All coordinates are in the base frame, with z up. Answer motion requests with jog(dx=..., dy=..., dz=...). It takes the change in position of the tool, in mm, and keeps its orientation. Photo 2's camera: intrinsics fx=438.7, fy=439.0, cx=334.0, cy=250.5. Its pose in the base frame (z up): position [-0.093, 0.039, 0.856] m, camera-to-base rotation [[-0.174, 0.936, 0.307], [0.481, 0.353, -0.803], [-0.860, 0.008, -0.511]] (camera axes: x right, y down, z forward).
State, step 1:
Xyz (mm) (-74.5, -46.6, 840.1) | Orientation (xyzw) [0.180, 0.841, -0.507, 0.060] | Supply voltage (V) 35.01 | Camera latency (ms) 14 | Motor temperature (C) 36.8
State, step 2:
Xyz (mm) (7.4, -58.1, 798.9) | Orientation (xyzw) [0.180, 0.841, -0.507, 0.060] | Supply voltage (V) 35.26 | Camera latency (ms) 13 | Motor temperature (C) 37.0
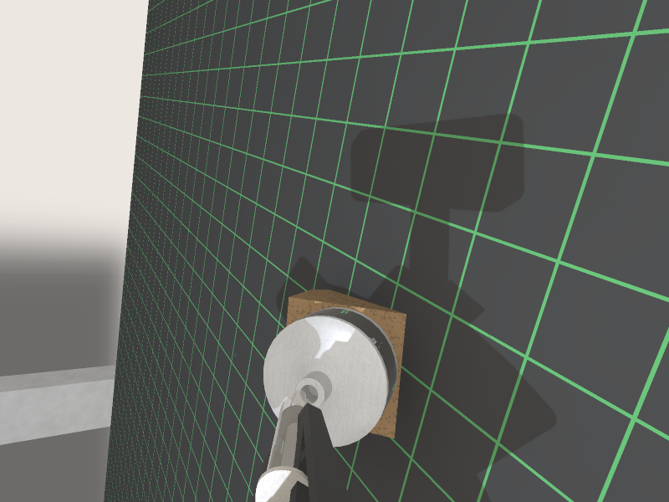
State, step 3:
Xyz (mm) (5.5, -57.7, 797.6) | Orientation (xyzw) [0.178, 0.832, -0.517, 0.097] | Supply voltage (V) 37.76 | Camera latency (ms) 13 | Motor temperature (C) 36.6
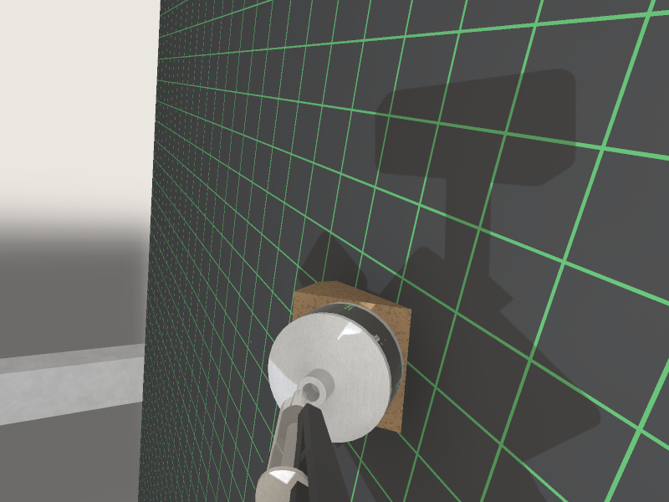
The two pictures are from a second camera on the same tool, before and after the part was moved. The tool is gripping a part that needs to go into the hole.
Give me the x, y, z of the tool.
(5.5, -57.7, 797.6)
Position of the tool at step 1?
(-74.5, -46.6, 840.1)
